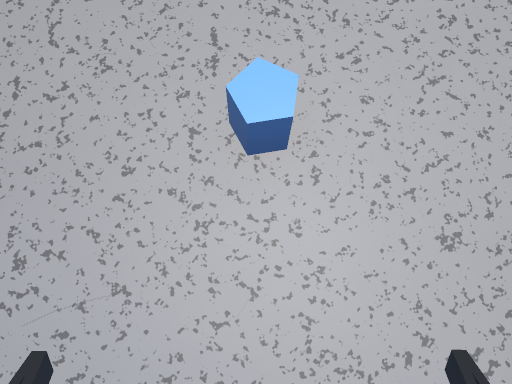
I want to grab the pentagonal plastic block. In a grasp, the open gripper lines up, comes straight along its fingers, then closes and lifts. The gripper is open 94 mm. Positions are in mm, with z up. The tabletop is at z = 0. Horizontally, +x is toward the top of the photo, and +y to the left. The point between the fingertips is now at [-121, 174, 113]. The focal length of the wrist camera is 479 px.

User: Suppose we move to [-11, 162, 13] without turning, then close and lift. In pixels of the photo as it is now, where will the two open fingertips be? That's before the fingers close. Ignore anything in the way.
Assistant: [182, 118] and [369, 118]

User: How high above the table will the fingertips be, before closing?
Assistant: 13 mm

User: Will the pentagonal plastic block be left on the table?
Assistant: No.

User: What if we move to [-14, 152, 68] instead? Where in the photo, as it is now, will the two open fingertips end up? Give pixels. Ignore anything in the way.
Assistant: [188, 65] and [428, 66]

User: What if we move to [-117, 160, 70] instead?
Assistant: [150, 340] and [439, 340]

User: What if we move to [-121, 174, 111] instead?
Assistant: [52, 360] and [445, 359]
